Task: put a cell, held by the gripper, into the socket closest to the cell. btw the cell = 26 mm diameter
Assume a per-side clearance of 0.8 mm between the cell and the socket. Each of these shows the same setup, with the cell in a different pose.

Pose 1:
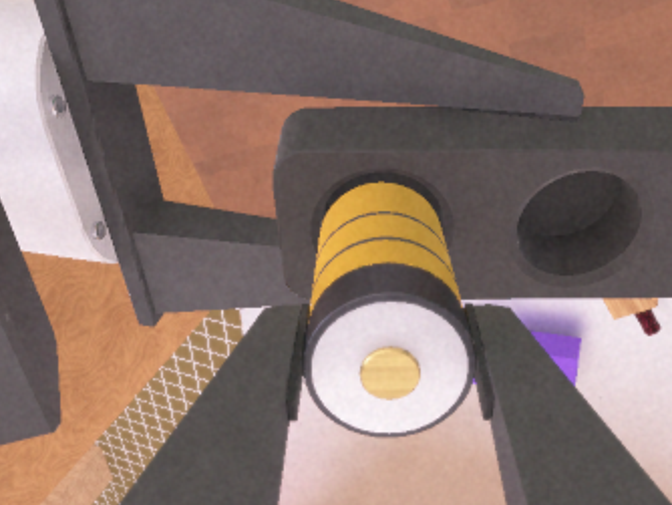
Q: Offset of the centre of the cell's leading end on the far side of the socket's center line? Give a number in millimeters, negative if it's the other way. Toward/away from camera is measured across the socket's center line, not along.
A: -2.0
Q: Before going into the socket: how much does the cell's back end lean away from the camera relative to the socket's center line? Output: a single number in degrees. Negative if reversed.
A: -12
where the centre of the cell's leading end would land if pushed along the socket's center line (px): (380, 225)

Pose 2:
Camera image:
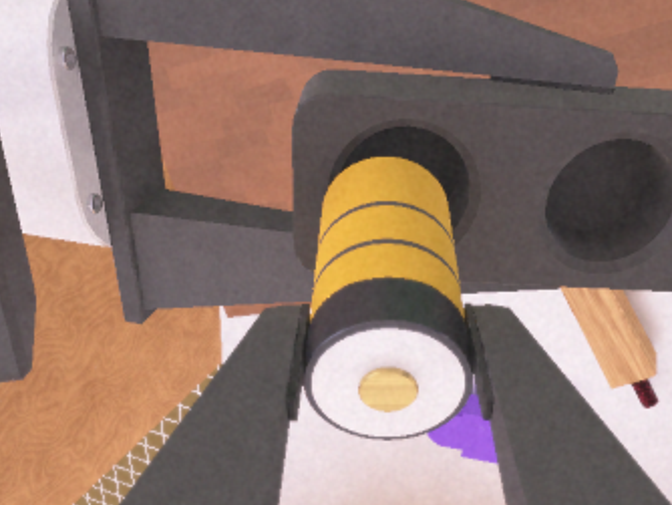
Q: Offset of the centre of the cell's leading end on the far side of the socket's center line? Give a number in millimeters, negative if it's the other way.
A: 2.8
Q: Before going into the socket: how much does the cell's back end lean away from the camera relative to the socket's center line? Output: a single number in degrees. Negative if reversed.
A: 8
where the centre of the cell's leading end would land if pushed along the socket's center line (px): (385, 210)

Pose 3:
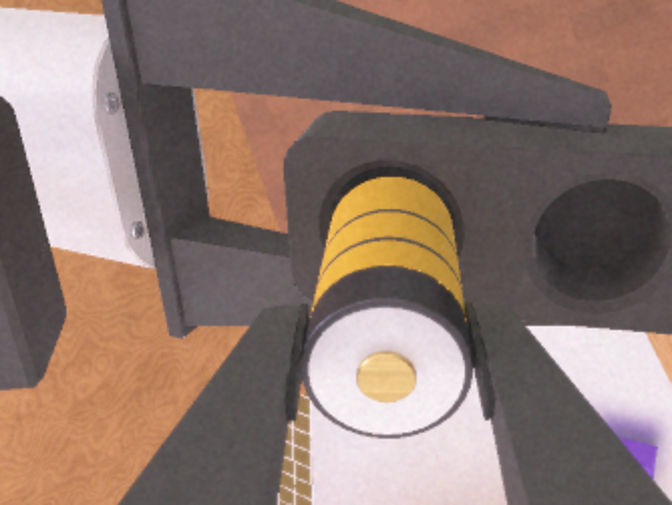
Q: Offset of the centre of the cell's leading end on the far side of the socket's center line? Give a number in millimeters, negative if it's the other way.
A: -0.7
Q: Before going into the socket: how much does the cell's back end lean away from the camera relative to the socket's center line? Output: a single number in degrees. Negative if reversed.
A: -3
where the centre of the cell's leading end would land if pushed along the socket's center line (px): (393, 230)

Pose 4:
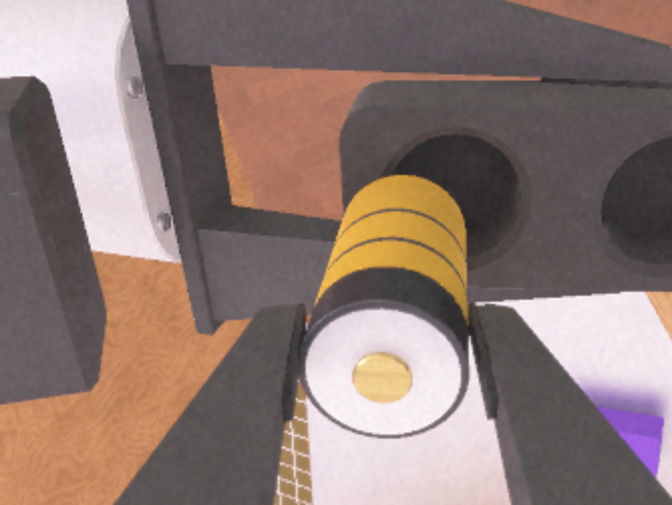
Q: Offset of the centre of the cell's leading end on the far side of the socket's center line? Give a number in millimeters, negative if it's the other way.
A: 7.0
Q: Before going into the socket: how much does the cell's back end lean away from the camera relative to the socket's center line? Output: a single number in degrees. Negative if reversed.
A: 0
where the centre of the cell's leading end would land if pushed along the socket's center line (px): (403, 232)

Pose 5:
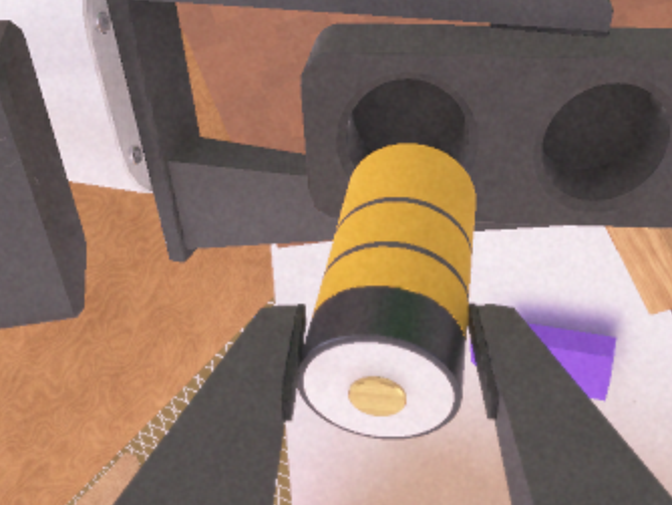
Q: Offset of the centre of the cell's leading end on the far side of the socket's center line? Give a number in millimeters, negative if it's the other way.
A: 2.4
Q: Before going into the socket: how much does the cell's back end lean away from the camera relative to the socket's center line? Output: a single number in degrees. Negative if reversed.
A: 8
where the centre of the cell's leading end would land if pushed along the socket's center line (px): (413, 155)

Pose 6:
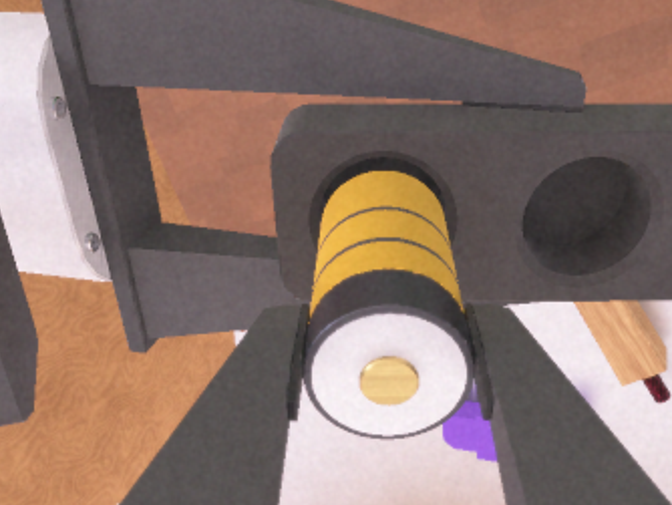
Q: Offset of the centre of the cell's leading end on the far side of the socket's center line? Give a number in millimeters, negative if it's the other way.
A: 0.0
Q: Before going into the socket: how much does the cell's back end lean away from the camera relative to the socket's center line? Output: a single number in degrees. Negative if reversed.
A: 2
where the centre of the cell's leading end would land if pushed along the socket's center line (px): (383, 223)

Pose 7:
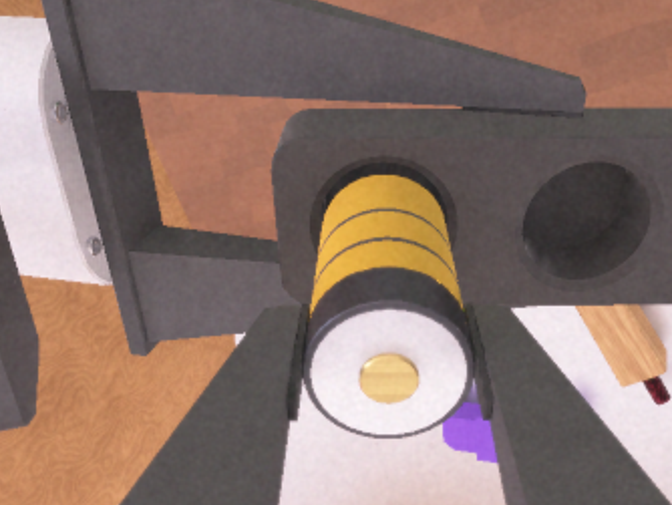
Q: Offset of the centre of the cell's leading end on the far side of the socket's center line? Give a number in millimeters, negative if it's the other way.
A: 0.0
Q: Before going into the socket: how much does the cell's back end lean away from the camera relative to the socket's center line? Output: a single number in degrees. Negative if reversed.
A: 0
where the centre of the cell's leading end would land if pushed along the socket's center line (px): (383, 228)

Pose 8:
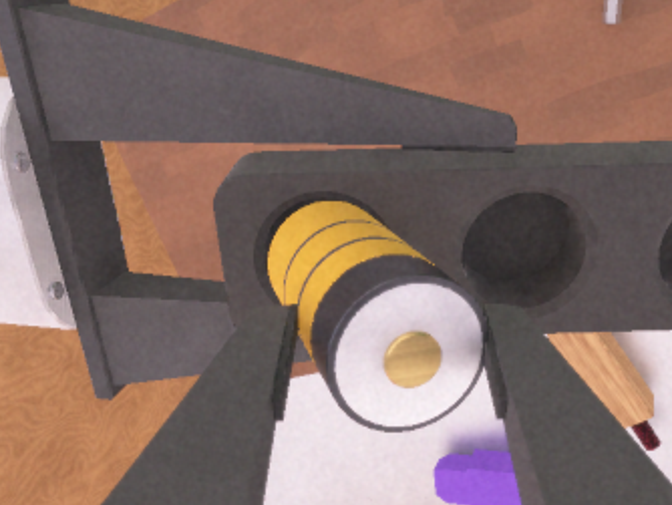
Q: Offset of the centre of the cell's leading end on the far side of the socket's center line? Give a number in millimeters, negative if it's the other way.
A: -2.2
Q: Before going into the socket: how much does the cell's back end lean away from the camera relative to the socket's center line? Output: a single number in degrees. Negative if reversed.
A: -8
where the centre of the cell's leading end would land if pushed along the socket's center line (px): (329, 252)
